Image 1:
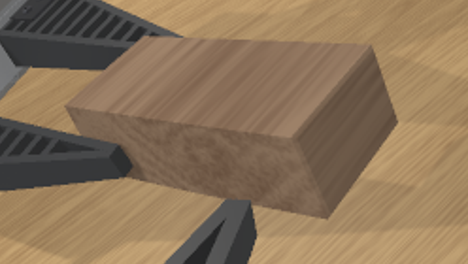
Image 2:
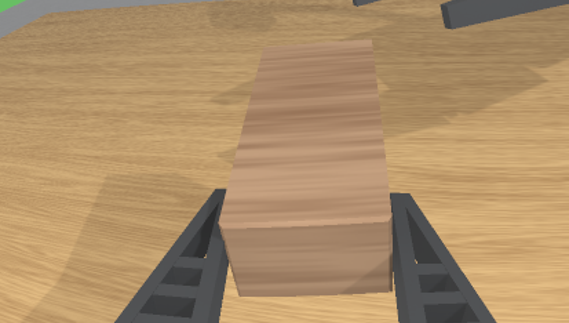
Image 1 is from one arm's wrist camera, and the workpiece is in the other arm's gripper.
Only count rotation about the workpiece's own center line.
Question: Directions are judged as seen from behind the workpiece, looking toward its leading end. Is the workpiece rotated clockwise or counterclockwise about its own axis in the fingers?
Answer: counterclockwise
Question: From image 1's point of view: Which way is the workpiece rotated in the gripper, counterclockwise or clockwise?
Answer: clockwise
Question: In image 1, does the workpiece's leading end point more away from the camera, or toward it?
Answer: toward
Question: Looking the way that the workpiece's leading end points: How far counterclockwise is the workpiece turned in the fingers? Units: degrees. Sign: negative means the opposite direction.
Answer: +7
